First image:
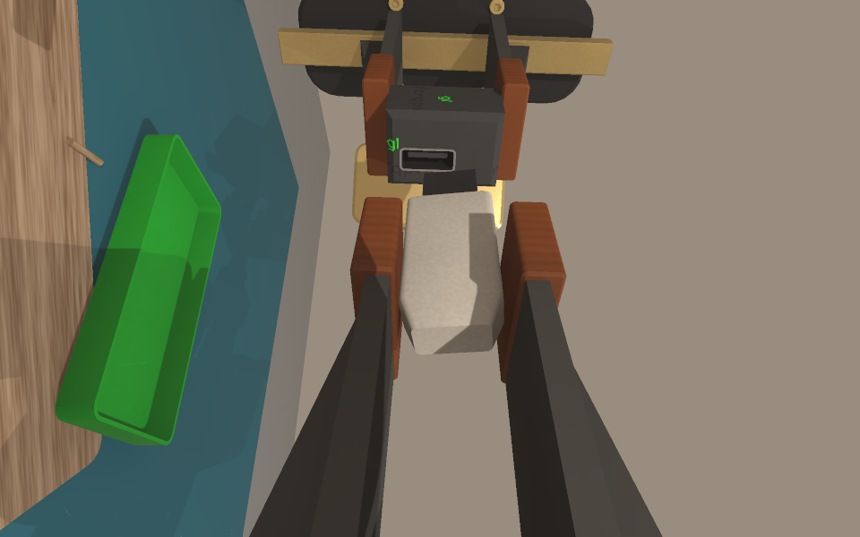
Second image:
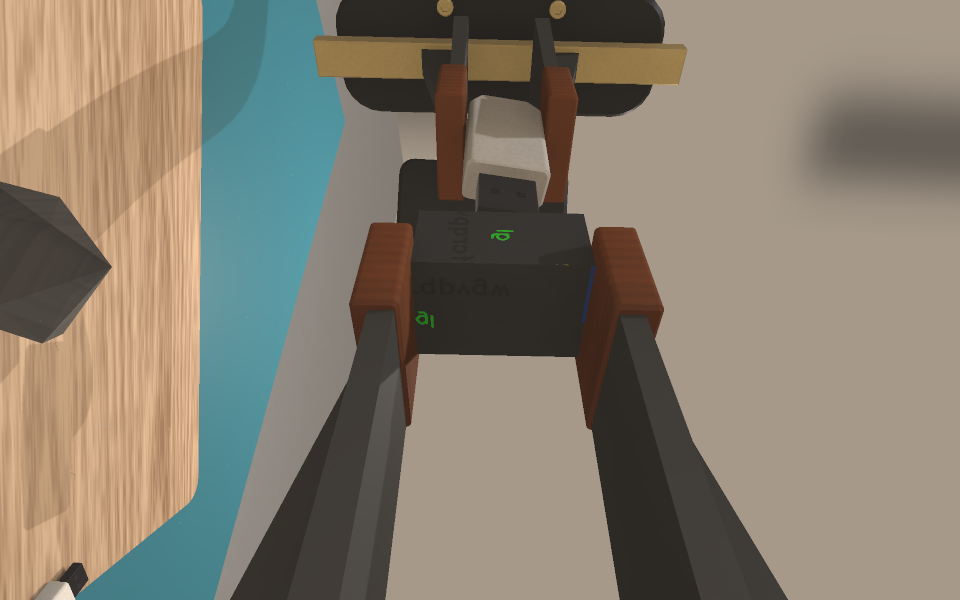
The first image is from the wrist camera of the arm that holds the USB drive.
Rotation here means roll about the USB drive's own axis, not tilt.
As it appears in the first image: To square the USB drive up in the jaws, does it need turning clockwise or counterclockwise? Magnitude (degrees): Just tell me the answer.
Clockwise, 8°
